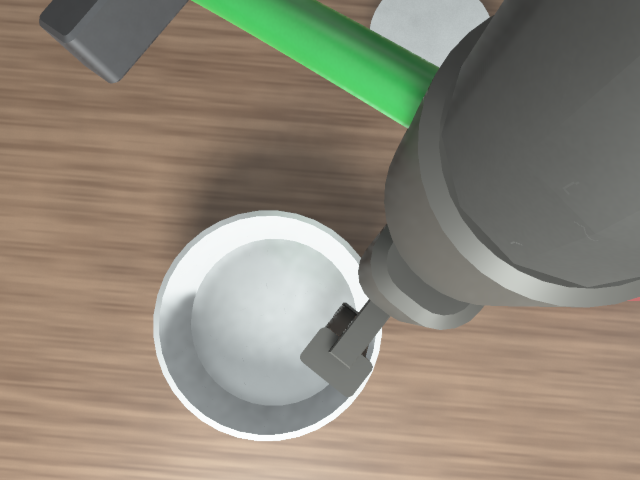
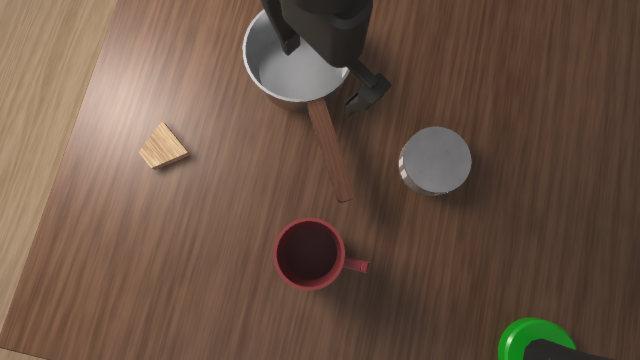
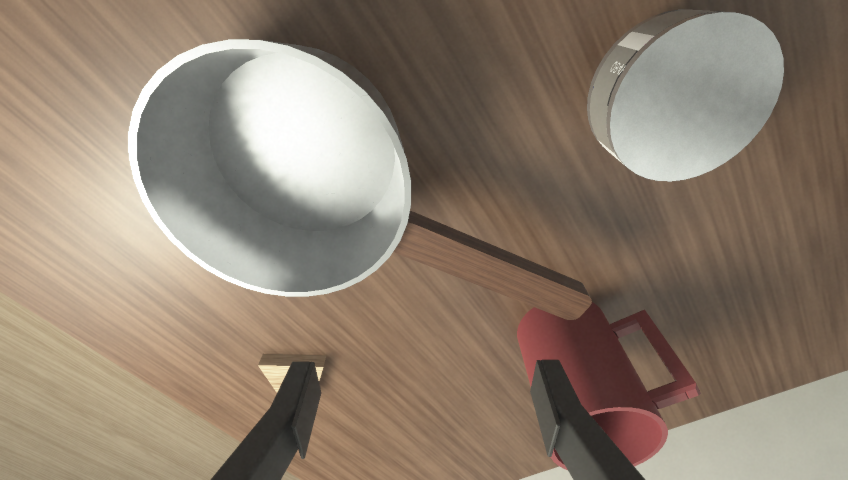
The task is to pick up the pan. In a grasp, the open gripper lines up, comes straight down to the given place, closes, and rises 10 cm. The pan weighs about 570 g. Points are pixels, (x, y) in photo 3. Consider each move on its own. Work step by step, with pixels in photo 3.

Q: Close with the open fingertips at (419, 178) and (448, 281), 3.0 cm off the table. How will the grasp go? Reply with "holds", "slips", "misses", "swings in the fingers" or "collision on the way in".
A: Way in: a finger hits the pan at (403, 205).
Answer: collision on the way in

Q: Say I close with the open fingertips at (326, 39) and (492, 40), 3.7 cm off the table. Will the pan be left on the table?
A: Way in: a finger hits the pan at (315, 58).
Answer: Yes
